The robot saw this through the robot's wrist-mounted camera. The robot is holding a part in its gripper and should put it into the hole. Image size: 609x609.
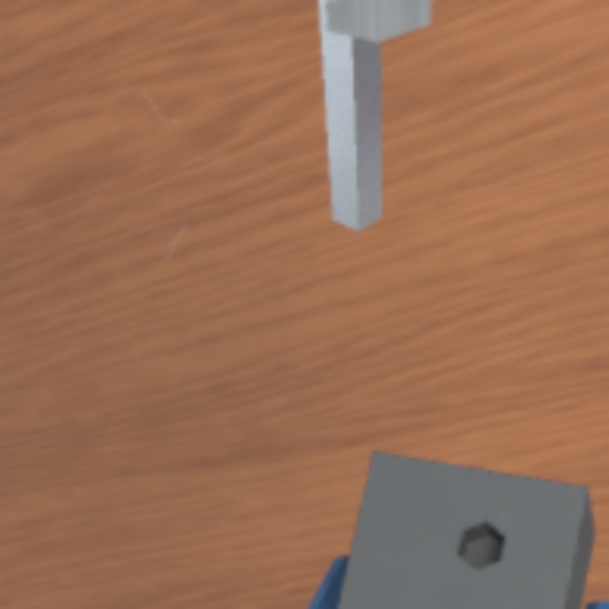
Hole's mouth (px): (481, 544)
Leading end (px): (356, 206)
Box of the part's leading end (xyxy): [331, 181, 382, 231]
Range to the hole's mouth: 21.1 cm
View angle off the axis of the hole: 17°
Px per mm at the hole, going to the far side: 10.1
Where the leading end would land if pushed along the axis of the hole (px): (450, 480)
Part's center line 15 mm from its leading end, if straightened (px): (322, 105)

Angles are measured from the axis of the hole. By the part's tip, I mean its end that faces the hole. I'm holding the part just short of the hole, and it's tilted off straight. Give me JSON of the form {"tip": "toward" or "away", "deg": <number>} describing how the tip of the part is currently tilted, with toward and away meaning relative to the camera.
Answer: {"tip": "away", "deg": 3}

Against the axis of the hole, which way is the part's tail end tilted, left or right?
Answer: Right

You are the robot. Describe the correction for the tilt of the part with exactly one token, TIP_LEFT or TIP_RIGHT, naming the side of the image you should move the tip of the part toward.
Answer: TIP_RIGHT

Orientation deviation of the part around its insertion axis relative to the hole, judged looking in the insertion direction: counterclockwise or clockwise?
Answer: counterclockwise

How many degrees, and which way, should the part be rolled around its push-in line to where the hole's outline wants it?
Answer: 16° clockwise.

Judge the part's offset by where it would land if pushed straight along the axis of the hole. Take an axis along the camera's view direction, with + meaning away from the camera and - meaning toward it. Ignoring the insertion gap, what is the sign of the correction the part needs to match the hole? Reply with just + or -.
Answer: -

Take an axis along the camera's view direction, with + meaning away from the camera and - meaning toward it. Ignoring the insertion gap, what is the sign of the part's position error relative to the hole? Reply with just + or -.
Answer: +
